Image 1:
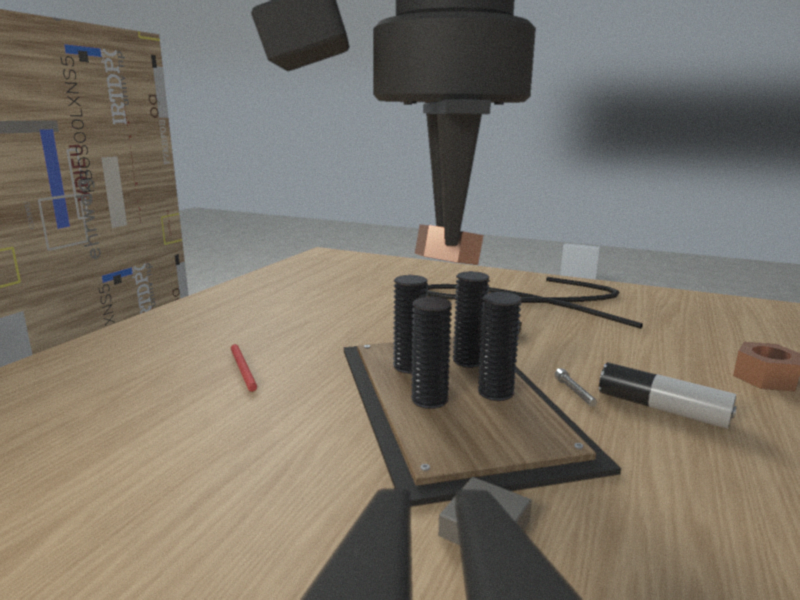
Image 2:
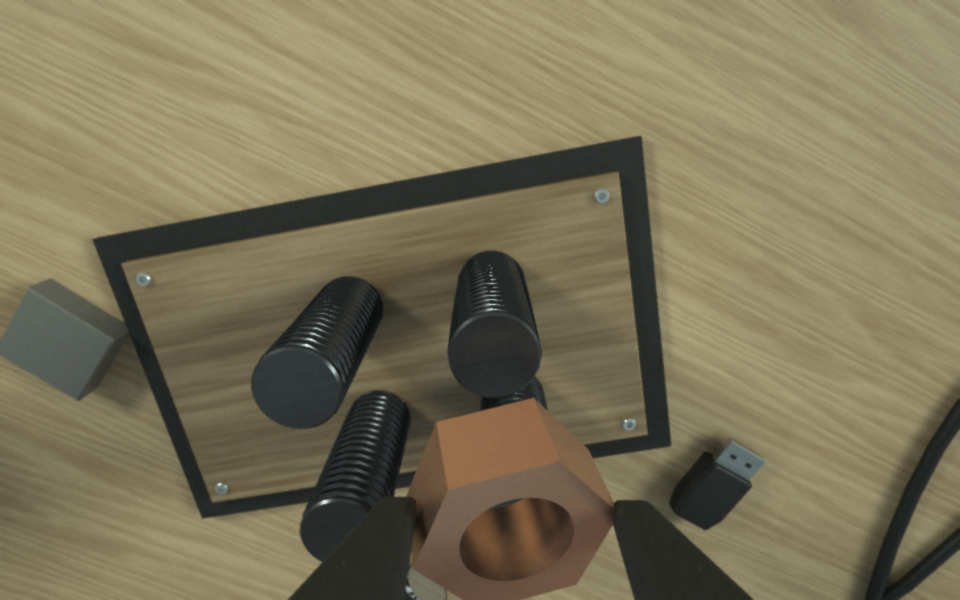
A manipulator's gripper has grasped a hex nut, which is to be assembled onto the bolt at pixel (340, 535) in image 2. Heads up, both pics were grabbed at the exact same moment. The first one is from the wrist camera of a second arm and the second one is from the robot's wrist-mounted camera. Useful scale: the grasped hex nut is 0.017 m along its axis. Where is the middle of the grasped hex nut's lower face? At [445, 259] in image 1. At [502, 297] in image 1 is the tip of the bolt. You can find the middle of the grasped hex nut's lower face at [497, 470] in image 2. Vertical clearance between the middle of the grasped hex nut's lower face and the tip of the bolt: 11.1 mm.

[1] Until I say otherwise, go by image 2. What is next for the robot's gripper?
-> Tilt the hex nut's tail end 12° left and 8° to the near side, pivoting on its leading end. Move the hex nut 30.4 mm left and 30.8 mm to the far side. Then slide it straight on.
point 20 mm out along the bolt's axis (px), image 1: [505, 259]
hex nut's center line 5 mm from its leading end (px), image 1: [447, 250]
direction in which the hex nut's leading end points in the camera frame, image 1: [-0.17, 0.98, 0.12]
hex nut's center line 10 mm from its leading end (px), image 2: [508, 509]
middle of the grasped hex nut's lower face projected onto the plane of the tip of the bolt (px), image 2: [496, 440]
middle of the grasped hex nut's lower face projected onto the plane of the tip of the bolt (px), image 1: [445, 278]
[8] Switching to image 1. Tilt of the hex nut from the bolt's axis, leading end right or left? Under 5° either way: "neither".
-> left
